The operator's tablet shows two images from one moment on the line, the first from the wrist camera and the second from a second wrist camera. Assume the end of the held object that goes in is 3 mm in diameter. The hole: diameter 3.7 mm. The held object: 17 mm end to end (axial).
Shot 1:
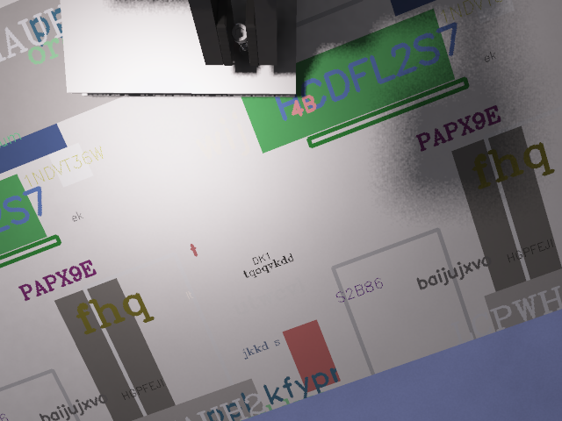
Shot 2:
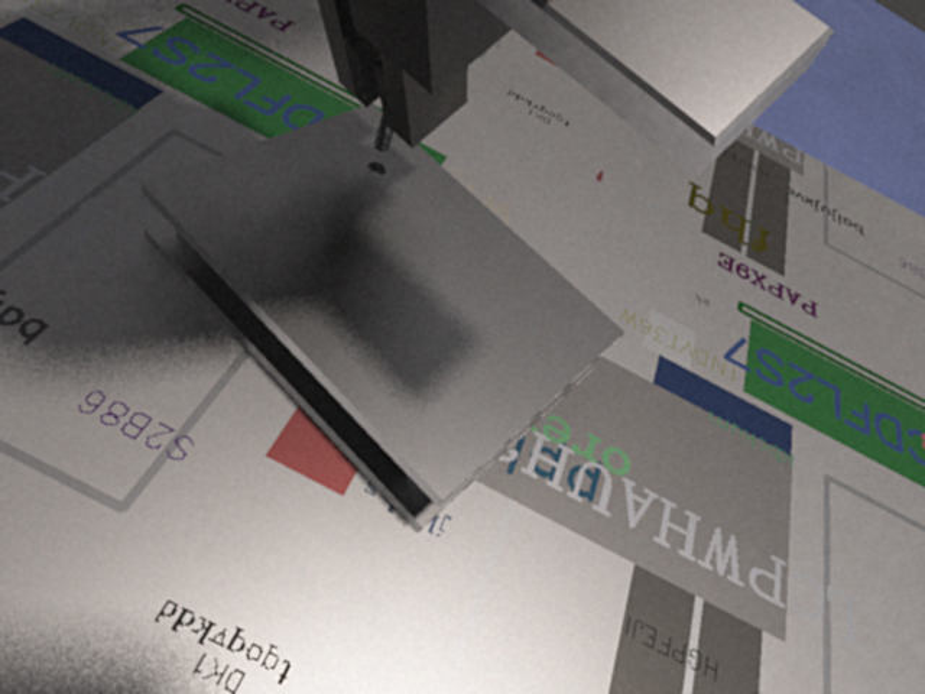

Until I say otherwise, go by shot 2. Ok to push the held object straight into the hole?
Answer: Yes. It's lined up and straight, so slide it straight in.
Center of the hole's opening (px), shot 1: [245, 49]
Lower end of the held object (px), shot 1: [245, 45]
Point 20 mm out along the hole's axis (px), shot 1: [239, 35]
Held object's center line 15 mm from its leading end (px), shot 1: [240, 34]
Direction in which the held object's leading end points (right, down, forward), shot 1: [0.00, -0.17, 0.99]
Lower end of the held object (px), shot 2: [381, 147]
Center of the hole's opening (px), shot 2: [376, 168]
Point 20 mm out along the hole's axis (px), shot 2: [402, 79]
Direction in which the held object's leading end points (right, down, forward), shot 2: [-0.32, 0.56, 0.77]
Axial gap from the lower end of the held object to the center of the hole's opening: 5.1 mm
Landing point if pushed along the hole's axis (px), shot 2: [375, 167]
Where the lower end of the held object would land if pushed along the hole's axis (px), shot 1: [246, 48]
